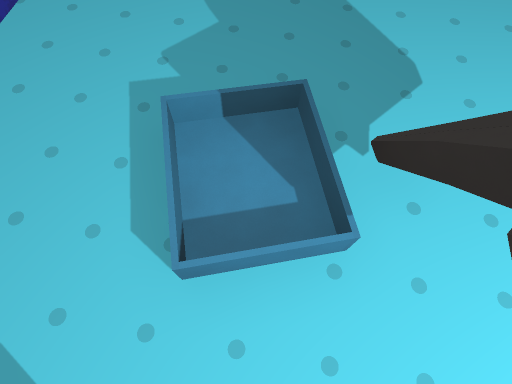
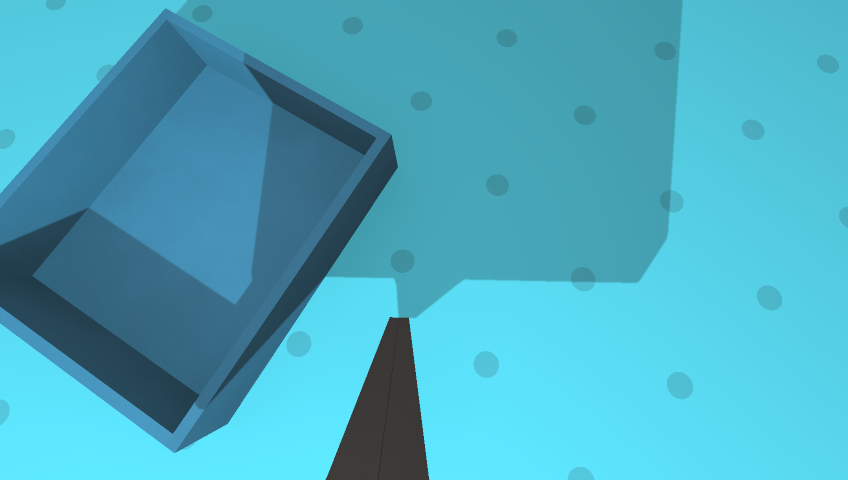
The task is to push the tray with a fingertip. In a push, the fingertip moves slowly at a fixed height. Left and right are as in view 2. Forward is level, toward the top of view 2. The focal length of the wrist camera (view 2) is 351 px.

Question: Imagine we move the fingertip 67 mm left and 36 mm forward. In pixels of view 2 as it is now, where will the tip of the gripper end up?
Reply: [233, 238]

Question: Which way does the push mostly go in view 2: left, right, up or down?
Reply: left

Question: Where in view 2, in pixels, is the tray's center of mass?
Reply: [204, 215]

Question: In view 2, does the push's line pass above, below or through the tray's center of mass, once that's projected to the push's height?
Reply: Through it

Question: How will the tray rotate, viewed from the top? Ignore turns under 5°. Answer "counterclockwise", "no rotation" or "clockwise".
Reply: no rotation

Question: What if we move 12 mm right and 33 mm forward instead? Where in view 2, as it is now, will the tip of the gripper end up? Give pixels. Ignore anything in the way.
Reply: [431, 246]
